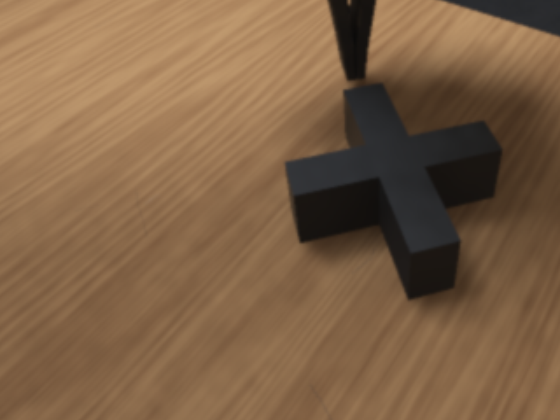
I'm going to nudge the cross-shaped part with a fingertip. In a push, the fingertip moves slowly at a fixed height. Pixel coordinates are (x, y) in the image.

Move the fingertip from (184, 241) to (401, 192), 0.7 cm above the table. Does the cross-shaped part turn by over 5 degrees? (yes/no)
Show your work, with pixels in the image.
In the image, it goes mostly right.
The center of mass is at (393, 180). Projected to the push's height, it's at (393, 193).
The push's line passes through the center of mass.
Pushing right, through the center of mass, slides it with almost no turn.
Answer: no
